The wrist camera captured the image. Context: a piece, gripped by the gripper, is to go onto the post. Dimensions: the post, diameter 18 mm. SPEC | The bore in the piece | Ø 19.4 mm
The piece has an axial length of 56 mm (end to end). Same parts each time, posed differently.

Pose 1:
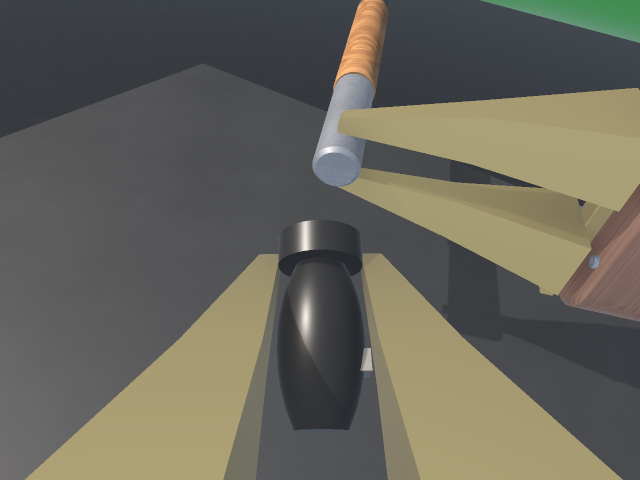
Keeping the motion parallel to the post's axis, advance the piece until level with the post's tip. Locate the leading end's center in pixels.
[335, 174]

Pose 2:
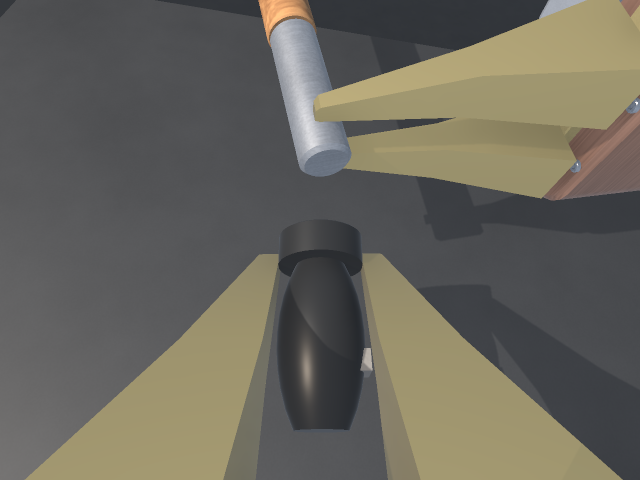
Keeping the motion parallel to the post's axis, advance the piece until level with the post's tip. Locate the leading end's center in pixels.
[305, 174]

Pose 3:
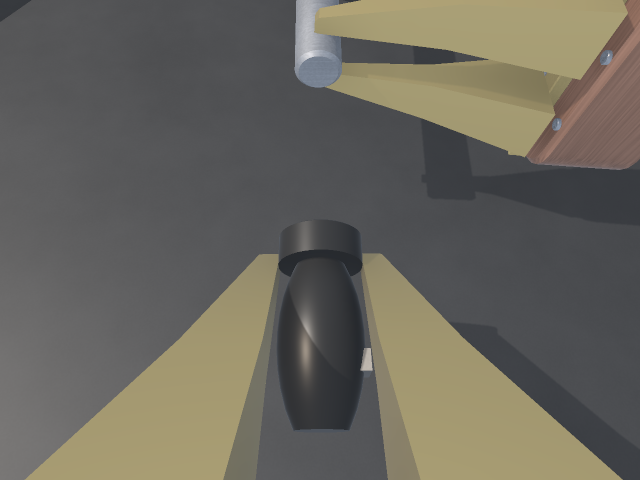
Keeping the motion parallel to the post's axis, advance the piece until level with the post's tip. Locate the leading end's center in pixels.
[318, 84]

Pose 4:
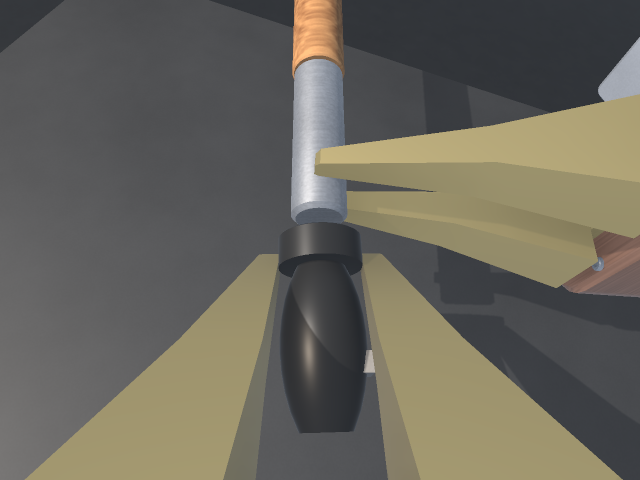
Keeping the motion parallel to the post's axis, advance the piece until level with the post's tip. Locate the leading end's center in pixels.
[319, 223]

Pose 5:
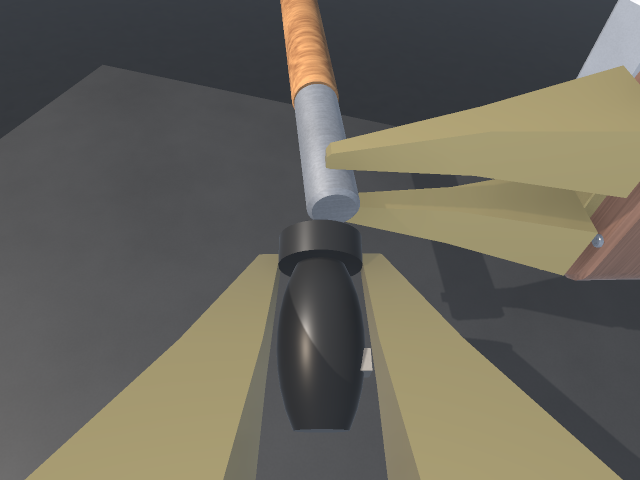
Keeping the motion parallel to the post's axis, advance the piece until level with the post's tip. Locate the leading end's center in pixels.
[316, 212]

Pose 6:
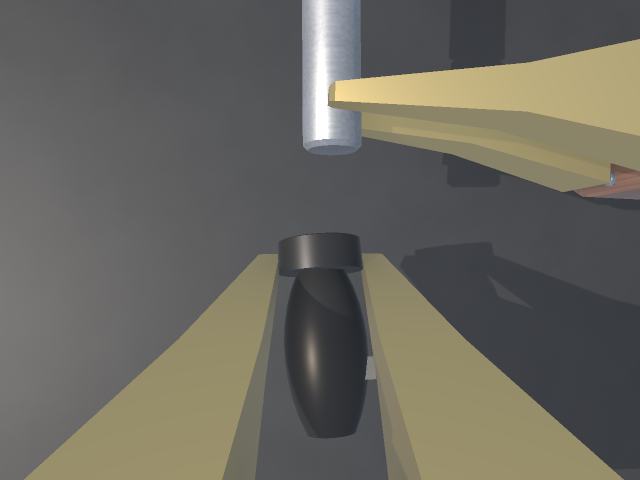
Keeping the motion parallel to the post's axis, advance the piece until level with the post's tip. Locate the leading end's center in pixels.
[318, 153]
